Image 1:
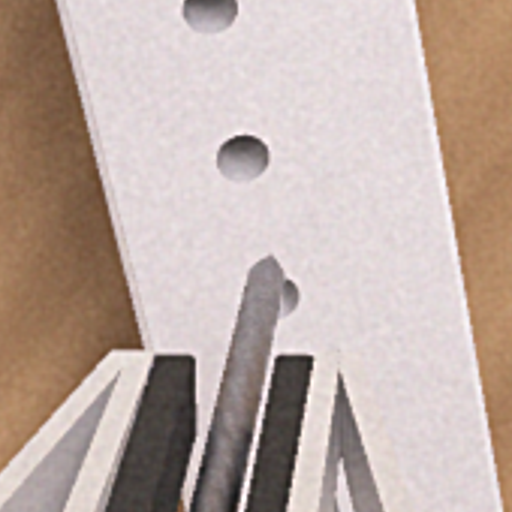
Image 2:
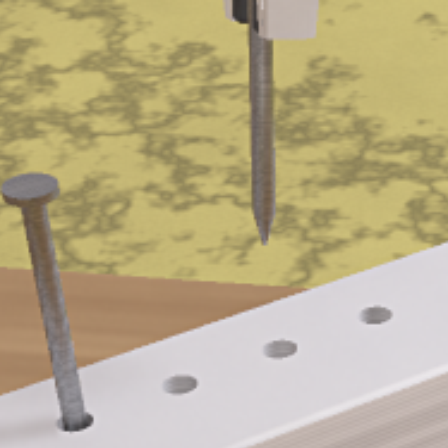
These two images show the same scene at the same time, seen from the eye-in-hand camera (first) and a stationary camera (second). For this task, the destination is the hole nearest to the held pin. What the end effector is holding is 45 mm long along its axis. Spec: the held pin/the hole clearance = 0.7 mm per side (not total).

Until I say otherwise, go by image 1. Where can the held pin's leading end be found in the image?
(271,256)
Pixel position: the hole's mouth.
(243,158)
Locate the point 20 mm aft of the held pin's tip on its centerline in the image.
(244,377)
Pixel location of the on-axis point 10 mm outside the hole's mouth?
(258,224)
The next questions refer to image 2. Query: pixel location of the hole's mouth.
(279,349)
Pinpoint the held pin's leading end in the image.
(264,245)
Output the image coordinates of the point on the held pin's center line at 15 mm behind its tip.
(262,113)
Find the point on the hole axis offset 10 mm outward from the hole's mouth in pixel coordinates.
(270,274)
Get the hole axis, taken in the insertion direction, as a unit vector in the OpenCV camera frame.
[-0.01, 0.80, 0.60]
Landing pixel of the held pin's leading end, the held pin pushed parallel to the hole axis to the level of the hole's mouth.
(278,351)
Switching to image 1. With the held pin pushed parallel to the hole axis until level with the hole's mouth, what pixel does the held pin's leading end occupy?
(248,161)
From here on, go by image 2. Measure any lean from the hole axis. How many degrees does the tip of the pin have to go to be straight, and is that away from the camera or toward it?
14°, away from the camera
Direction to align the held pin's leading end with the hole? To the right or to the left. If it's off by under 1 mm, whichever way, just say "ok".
ok
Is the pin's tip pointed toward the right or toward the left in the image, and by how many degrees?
Toward the left, 6°
